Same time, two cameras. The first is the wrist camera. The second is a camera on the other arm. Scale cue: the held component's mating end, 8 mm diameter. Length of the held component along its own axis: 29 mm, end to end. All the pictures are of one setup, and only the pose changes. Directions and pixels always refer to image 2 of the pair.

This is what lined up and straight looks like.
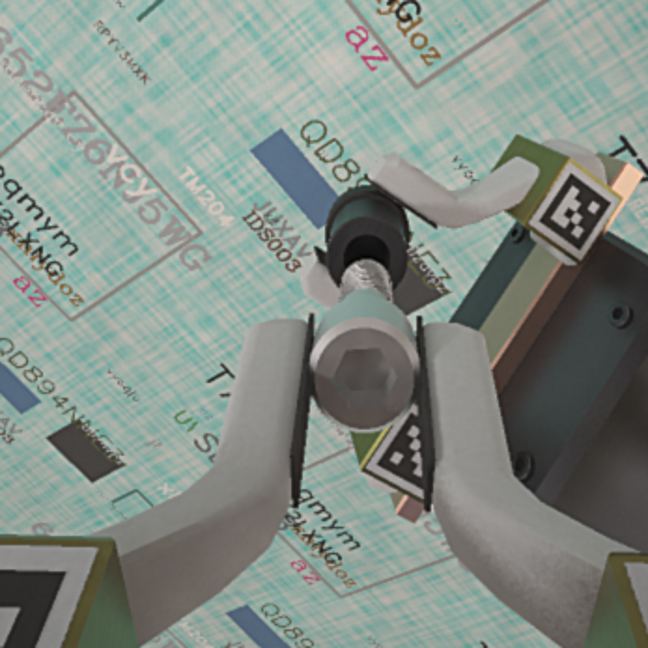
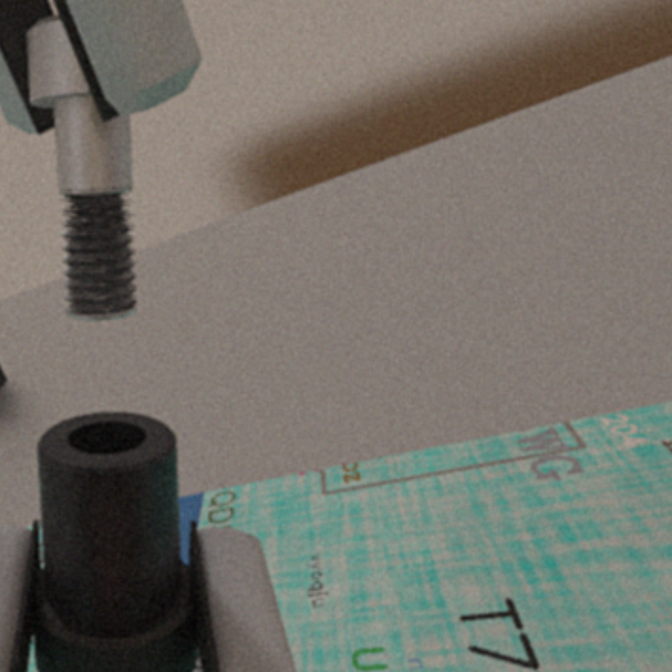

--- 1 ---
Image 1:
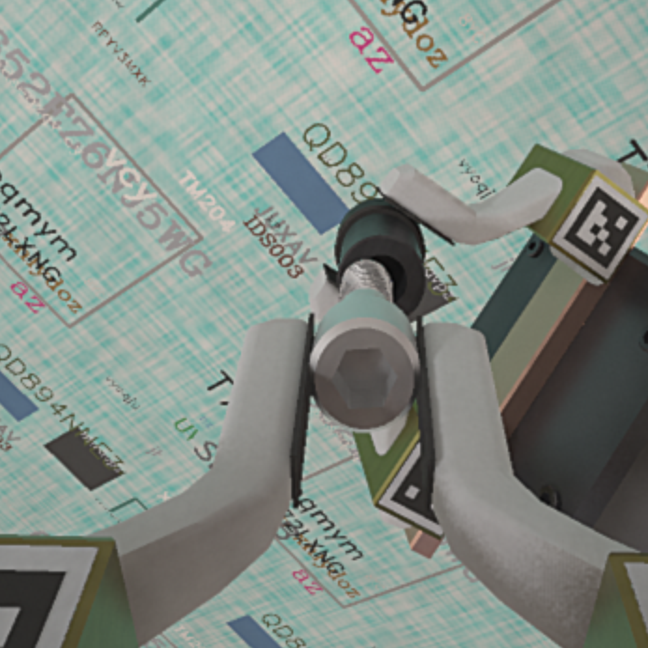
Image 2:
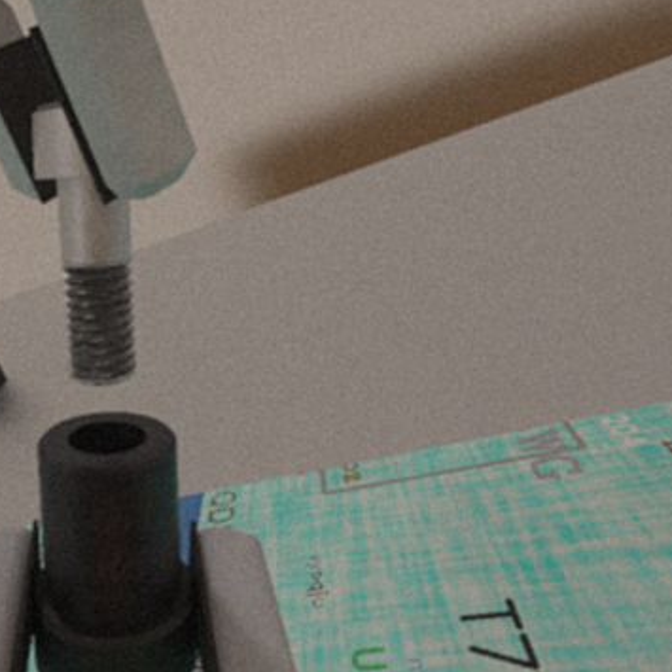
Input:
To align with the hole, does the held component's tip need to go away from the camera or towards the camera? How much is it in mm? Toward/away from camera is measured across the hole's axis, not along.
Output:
Towards, 3 mm
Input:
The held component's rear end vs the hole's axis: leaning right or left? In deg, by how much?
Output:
0°
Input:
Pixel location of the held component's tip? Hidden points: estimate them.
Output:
[101, 374]
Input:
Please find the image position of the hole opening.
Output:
[106, 436]
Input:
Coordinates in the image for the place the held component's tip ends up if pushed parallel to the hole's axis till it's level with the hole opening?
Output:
[104, 426]
